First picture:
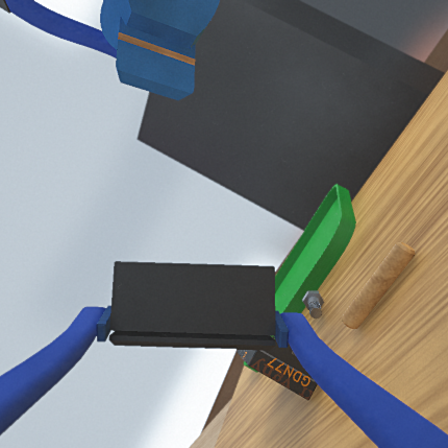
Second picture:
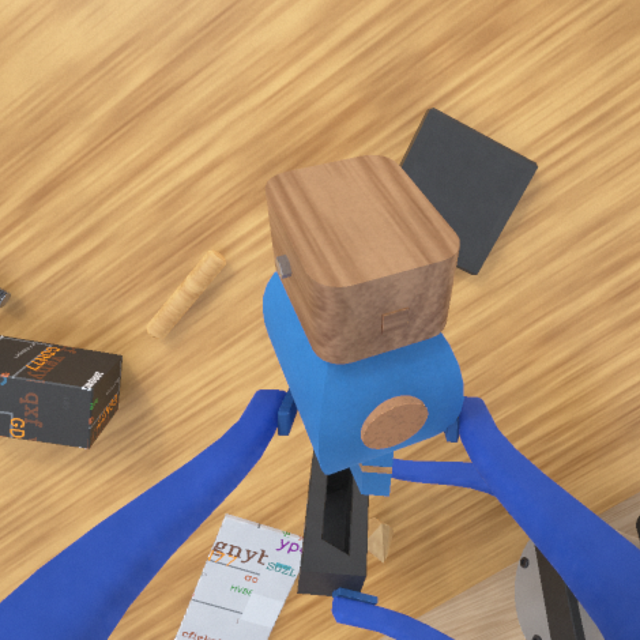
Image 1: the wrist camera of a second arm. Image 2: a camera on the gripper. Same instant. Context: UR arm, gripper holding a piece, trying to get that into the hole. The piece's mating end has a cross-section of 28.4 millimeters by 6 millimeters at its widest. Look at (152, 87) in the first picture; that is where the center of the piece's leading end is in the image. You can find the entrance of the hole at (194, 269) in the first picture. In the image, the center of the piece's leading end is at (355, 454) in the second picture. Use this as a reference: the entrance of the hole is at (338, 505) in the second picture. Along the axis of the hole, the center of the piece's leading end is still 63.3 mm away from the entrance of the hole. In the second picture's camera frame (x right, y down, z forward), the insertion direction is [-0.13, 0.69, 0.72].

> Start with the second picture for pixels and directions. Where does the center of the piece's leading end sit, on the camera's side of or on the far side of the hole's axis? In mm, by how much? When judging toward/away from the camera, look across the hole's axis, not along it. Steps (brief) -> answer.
The second picture: tip at (355, 454), hole at (338, 505)
The first picture: tip at (152, 87), hole at (194, 269)
Let g be the gap along the axis, d the offset away from the second picture's camera, and s the offset to the right in the second picture
s ≈ 1.5 mm
In the second picture it looks 13.0 mm out along the axis: 0.44 g + 0.9 d - 0.01 s = 13.0
In the first picture it looks 62.3 mm out along the axis: 0.99 g + 0.03 d + 0.15 s = 62.3
Solving: g = 63.2 mm, d = -16.4 mm
Final answer: 16.4 mm to the camera's side

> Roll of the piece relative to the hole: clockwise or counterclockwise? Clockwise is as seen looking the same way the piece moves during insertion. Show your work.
Across its tip, its midline runs from (345, 457) to (366, 450)
Matched to the hole, that would run from (344, 453) to (366, 454)
So it's rolled about 24° counterclockwise
Final answer: Counterclockwise

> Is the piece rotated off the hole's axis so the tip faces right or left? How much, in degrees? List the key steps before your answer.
Tip at (355, 454)
50 mm back along its center line: (356, 320)
If it were straight, that would be at (388, 322)
The difference has a component of 31.2 px left
At about 5.16 px/mm, that's 31.2 / 5.16 = 6.0 mm
Its back end leans asin(6.0 / 50) = 7° that way, so its tip points right
Final answer: 7° right
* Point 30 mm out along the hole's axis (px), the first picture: (196, 178)
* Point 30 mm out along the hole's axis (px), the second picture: (348, 462)
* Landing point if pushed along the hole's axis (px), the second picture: (332, 550)
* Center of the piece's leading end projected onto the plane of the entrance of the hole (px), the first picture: (143, 268)

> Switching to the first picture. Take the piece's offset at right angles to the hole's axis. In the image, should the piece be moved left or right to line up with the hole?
Right

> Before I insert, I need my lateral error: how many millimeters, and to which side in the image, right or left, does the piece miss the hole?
16.1 mm, left

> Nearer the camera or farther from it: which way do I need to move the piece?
Nearer the camera.

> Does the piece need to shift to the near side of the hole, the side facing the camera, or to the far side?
near
